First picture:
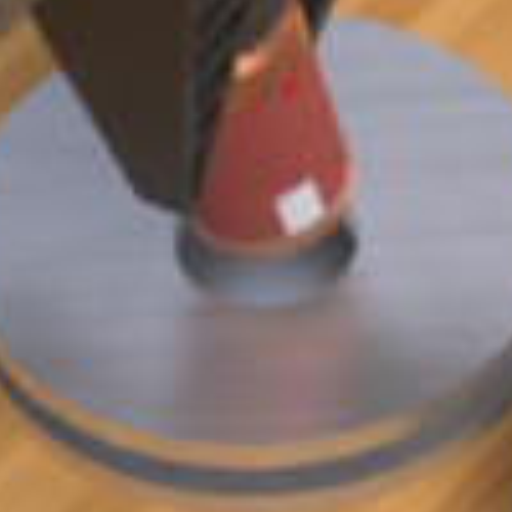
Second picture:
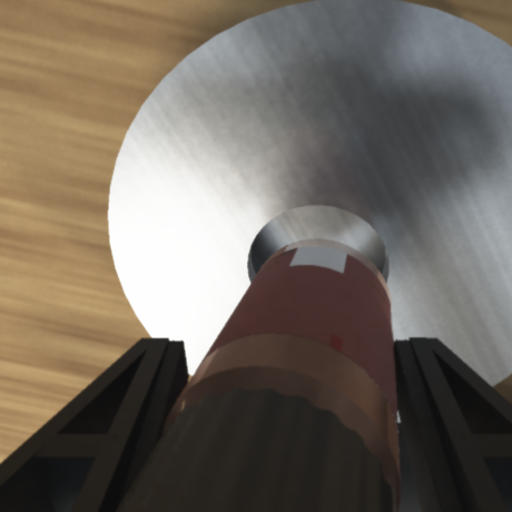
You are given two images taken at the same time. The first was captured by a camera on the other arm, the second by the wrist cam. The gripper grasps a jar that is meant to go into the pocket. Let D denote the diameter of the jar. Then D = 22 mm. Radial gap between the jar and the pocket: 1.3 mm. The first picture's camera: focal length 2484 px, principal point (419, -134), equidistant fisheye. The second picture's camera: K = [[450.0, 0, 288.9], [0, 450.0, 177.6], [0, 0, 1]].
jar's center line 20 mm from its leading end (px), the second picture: (300, 377)
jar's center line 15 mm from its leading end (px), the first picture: (247, 126)
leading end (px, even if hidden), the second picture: (321, 298)
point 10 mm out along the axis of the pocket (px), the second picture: (316, 305)
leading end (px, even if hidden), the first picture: (276, 203)
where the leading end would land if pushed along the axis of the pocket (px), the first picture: (278, 236)
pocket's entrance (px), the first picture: (266, 237)
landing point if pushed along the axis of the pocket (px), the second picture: (321, 276)
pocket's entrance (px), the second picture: (317, 269)
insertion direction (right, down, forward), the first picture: [0.00, 0.79, 0.61]
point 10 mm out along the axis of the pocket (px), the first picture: (262, 184)

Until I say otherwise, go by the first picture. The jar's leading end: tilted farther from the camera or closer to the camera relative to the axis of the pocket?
farther

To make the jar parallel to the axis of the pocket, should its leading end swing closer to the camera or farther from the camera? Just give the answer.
closer
